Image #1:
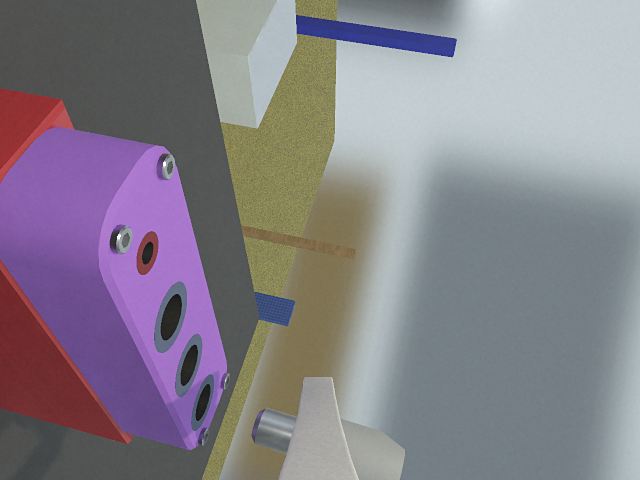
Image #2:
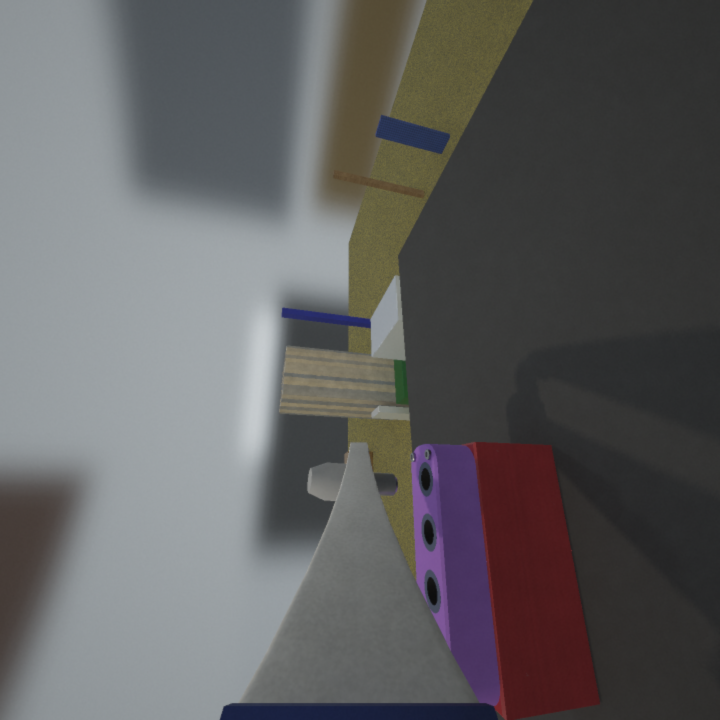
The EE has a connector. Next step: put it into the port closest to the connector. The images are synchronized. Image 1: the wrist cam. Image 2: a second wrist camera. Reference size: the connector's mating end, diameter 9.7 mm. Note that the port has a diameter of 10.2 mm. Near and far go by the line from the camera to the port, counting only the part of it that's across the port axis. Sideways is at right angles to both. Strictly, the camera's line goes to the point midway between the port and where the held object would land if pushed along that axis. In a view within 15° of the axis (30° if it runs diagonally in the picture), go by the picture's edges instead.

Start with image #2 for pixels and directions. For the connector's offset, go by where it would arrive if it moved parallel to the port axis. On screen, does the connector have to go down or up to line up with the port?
Up
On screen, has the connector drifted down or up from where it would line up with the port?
Down
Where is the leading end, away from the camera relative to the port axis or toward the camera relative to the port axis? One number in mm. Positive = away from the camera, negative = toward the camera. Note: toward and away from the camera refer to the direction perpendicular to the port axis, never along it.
-3.1
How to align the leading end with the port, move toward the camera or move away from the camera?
away
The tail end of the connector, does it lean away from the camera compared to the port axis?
no
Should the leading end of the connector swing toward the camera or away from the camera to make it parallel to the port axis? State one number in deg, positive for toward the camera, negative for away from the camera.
+2
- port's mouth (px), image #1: (203, 402)
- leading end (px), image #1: (256, 424)
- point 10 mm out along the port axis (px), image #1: (237, 411)
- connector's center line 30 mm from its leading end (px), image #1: (366, 459)
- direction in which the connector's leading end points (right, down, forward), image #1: [-0.96, -0.25, 0.14]
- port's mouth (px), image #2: (425, 479)
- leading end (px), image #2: (395, 484)
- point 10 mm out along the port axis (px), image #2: (405, 478)
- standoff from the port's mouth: 16.6 mm
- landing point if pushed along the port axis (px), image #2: (428, 485)
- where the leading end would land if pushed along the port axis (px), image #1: (197, 408)
